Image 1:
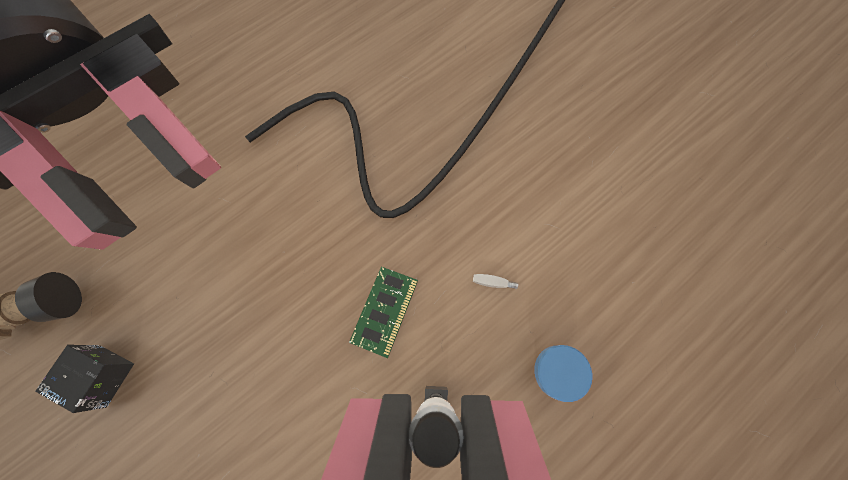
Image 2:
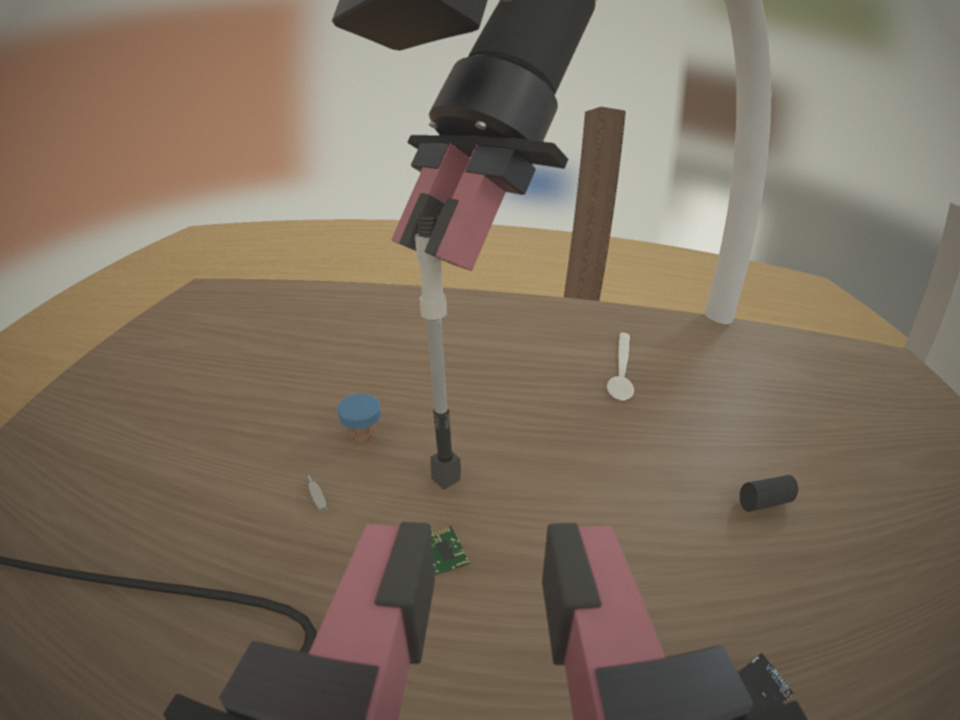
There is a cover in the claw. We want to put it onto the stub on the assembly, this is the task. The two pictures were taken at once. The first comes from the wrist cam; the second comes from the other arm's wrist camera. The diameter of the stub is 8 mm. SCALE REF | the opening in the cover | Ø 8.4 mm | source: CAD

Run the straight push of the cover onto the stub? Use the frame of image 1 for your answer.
Yes. It's lined up and straight, so guide it straight on.
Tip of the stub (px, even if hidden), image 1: (436, 416)
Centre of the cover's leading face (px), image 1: (436, 418)
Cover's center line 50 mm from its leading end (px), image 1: (436, 438)
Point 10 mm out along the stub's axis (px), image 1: (436, 419)
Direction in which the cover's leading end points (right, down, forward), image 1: [0.03, 0.36, 0.93]
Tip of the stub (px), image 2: (434, 318)
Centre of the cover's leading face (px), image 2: (433, 313)
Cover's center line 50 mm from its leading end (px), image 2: (428, 221)
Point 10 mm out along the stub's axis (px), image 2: (432, 301)
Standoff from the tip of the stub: 2.5 mm
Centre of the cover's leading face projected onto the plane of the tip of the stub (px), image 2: (434, 318)
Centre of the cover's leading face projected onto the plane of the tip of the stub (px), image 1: (436, 417)
